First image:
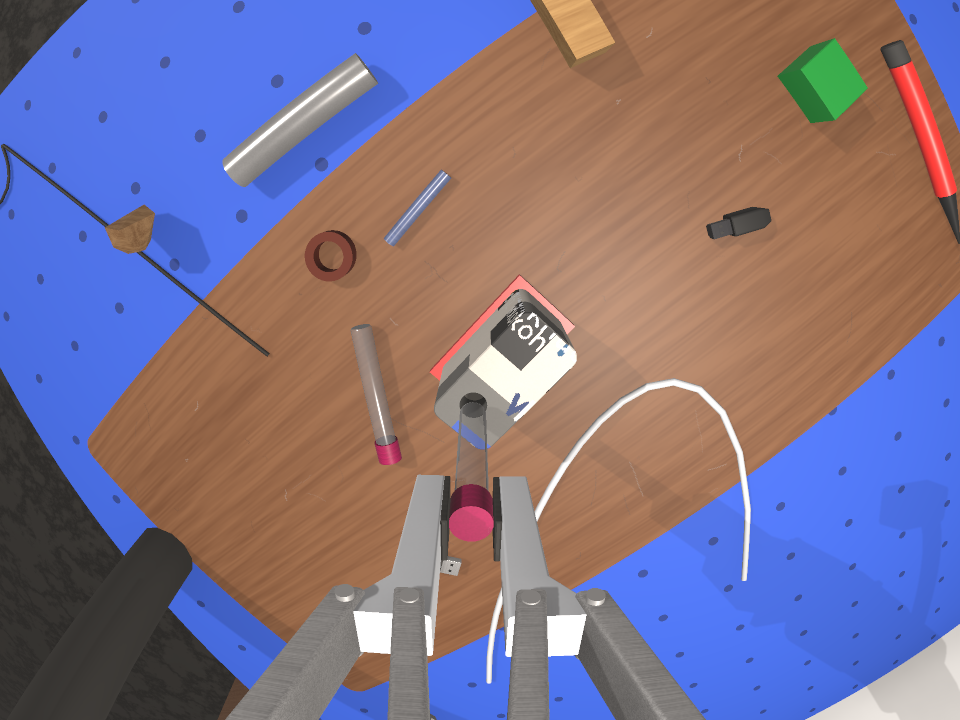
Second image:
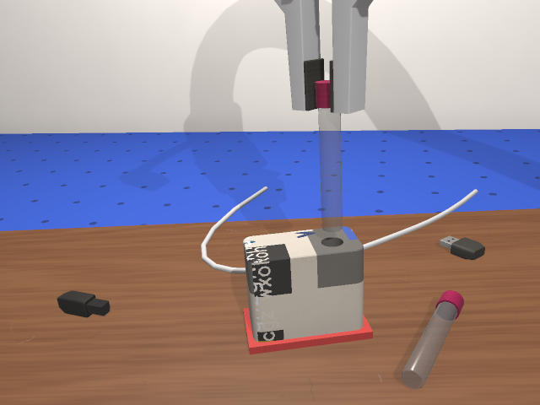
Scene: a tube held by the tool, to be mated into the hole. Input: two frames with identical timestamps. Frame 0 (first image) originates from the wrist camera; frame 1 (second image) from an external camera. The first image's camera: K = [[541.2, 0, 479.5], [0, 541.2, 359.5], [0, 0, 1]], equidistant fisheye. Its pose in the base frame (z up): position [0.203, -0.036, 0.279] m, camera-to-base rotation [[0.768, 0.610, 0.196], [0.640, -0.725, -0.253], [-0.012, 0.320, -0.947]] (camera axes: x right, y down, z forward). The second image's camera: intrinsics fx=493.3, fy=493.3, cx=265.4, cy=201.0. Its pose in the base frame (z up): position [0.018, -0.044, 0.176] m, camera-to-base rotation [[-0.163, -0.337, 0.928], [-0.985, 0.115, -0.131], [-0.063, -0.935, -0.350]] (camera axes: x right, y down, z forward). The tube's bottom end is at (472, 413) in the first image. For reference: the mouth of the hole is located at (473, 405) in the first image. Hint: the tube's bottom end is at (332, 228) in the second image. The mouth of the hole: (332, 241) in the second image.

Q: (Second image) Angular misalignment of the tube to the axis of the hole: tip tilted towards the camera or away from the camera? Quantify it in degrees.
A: 1° towards
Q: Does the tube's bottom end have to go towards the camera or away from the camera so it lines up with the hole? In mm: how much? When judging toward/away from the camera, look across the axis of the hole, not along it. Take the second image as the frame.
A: 0 mm
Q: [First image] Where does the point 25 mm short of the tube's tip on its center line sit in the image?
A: (472, 440)
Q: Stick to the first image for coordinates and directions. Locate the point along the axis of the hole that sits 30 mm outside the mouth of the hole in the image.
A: (471, 435)
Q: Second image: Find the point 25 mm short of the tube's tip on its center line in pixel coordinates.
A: (331, 185)
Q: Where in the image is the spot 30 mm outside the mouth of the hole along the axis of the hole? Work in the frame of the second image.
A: (331, 191)
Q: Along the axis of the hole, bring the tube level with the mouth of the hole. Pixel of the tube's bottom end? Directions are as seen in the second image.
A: (332, 241)
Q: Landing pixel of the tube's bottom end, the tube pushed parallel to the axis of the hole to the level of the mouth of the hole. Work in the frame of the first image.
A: (473, 405)
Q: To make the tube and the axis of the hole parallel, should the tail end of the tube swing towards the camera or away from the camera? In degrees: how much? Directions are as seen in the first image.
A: 1° towards
